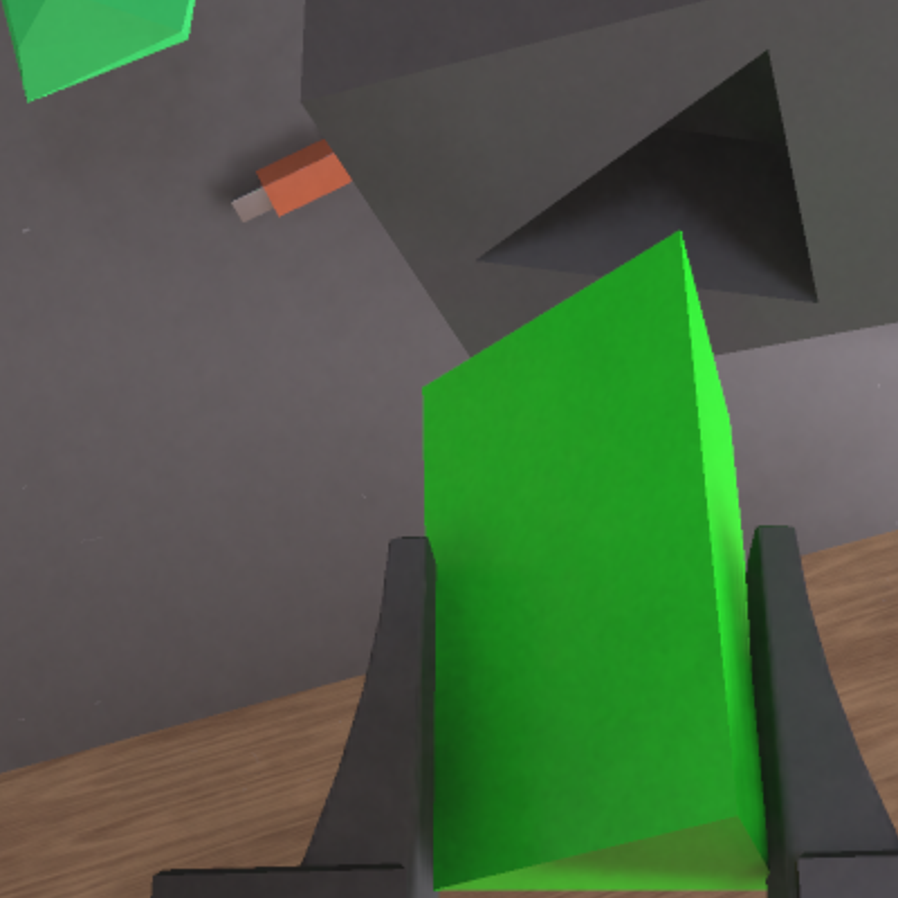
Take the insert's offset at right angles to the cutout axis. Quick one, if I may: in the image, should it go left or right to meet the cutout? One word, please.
right

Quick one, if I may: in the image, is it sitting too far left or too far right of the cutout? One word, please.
left

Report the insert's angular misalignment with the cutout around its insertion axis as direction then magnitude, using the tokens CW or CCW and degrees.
CW 3

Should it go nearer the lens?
Yes

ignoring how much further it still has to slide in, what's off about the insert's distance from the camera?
it's too far

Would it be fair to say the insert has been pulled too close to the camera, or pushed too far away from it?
pushed
